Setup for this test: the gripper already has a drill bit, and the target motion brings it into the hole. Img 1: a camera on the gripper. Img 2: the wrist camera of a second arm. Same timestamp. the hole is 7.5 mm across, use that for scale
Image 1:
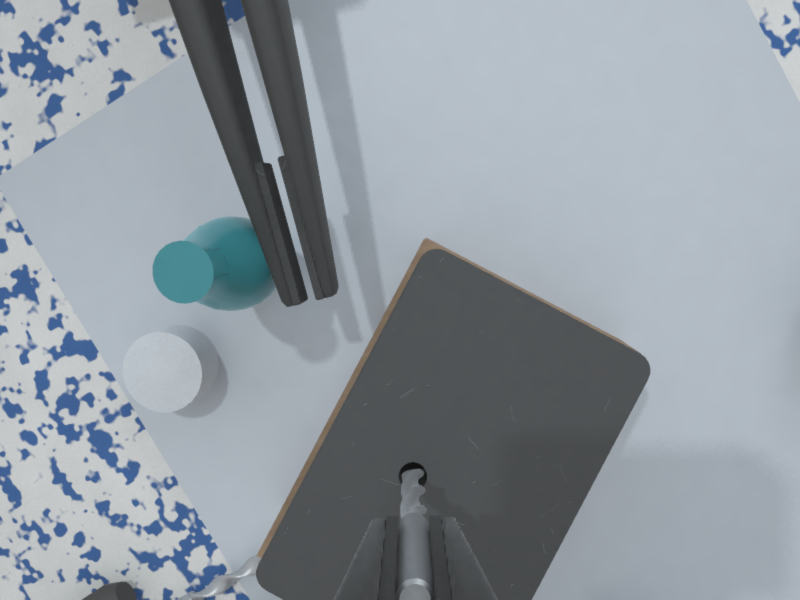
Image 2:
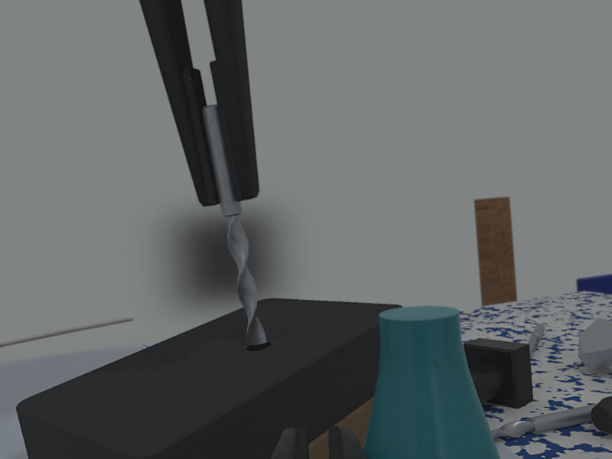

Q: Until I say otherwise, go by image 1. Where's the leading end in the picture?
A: [412, 474]
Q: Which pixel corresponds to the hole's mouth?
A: [412, 476]
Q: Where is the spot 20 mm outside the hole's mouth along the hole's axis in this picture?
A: [413, 499]
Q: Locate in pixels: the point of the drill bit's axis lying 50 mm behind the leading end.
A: [414, 548]
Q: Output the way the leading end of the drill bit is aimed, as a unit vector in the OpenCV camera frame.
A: [0.02, 0.01, 1.00]
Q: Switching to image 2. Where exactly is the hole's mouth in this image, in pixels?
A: [258, 346]
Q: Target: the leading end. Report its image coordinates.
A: [257, 343]
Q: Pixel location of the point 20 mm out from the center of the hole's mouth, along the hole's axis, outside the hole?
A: [246, 281]
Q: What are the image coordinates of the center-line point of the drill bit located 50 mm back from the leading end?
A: [225, 176]
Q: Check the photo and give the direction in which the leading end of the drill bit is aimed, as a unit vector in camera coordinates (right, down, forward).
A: [0.17, 0.98, 0.12]
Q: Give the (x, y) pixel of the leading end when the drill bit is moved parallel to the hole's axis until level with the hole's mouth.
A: [258, 347]
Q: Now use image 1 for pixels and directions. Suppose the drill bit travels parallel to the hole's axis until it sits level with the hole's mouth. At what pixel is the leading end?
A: [412, 473]
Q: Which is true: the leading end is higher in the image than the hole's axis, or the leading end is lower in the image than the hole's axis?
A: higher
